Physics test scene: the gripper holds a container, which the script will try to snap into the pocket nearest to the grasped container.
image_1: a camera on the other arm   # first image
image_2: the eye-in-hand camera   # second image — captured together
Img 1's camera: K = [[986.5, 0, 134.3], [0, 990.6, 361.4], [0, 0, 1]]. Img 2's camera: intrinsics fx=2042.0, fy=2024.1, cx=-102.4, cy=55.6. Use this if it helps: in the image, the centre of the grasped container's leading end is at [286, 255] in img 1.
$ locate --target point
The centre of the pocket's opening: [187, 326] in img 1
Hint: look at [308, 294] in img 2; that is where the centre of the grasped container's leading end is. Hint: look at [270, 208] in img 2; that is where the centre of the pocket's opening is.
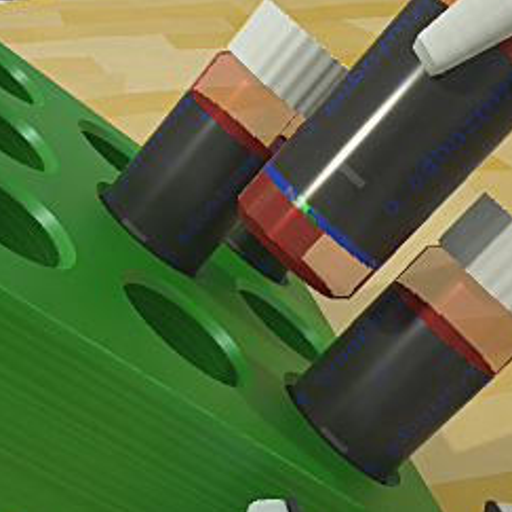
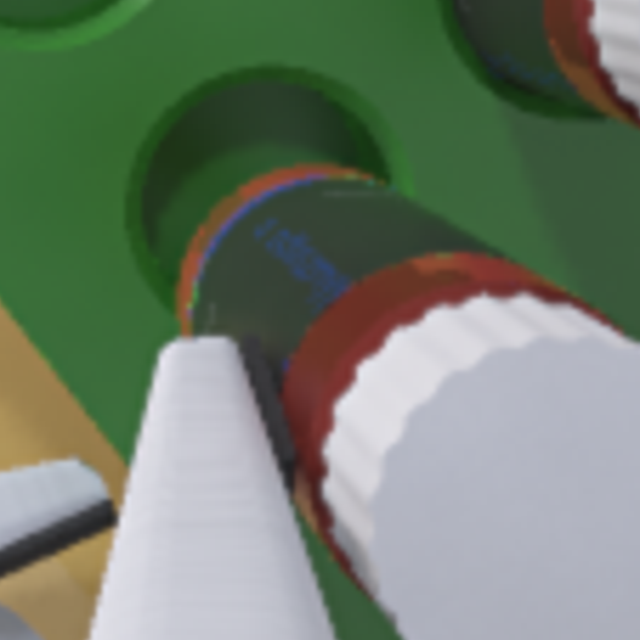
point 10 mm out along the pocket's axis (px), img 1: [223, 287]
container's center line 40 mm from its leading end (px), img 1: [454, 73]
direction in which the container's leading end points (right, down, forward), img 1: [-0.64, 0.71, 0.31]
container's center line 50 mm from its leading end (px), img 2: [468, 440]
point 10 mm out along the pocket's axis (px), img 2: [287, 225]
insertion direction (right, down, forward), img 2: [0.00, -0.10, 0.99]
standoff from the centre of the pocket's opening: 22.1 mm
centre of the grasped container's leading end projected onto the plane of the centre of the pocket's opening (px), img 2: [267, 250]
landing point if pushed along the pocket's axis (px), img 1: [205, 344]
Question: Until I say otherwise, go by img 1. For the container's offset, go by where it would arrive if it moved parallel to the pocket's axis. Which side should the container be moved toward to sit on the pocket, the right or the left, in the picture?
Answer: left
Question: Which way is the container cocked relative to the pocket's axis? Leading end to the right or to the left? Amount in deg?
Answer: 0°
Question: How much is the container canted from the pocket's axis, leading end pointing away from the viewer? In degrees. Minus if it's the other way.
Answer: -2
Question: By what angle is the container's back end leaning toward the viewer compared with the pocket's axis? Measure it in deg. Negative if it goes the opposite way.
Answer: -2
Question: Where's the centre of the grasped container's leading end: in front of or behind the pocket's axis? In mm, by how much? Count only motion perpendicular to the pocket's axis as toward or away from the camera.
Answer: in front, 0.9 mm
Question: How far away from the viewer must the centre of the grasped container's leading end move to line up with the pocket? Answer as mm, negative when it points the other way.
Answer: 0.9
